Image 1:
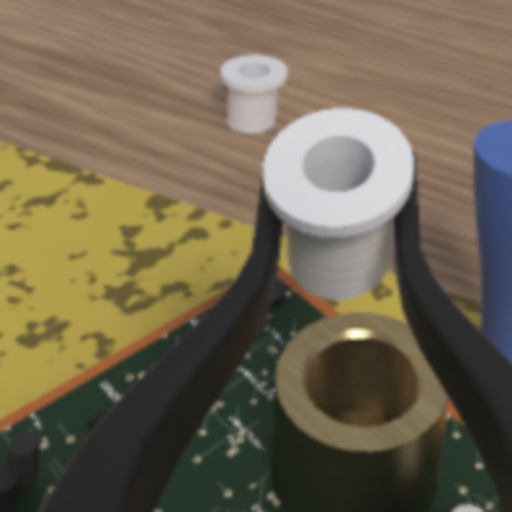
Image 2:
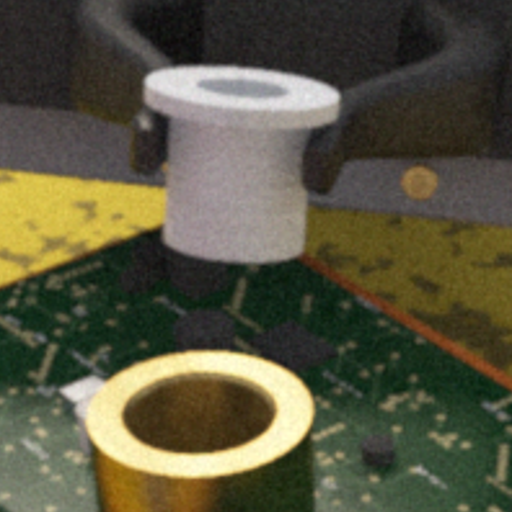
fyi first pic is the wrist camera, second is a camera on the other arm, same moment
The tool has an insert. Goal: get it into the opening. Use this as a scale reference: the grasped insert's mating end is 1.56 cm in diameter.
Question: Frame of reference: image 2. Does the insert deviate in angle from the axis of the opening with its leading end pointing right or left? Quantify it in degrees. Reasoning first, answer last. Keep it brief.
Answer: Leading end at (233, 242)
10 mm back along its center line: (238, 153)
If it were straight, that would be at (228, 161)
The difference has a component of 10.8 px right
At about 9.15 px/mm, that's 10.8 / 9.15 = 1.2 mm
Its upper end leans asin(1.2 / 10) = 7° that way, so its leading end points left
=> 7° left
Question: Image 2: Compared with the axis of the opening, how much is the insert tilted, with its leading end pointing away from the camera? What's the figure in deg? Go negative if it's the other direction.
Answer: -14
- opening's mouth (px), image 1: (362, 375)
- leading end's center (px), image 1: (340, 251)
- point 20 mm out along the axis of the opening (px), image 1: (372, 255)
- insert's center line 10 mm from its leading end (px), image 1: (339, 201)
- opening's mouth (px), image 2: (199, 412)
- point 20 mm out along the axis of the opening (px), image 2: (188, 261)
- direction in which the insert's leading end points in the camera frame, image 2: [-0.10, 0.89, 0.44]
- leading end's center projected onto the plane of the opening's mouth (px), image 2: (243, 406)
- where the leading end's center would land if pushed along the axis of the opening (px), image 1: (330, 383)
